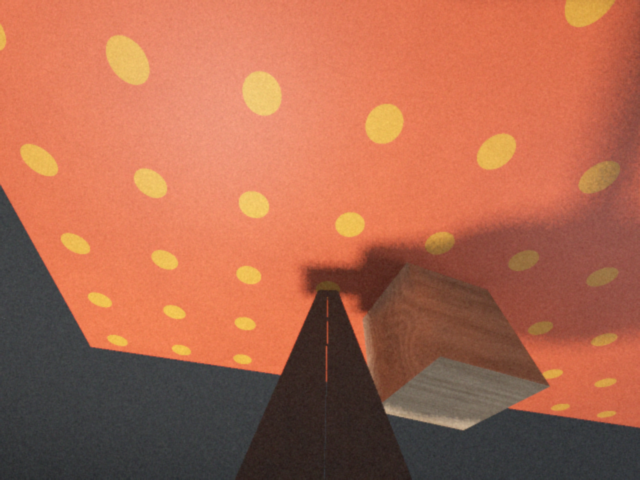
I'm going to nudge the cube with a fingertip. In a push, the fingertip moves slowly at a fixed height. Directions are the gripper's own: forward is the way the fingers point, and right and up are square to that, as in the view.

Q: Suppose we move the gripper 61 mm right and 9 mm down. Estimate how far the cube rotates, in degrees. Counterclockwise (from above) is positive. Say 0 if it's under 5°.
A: -47
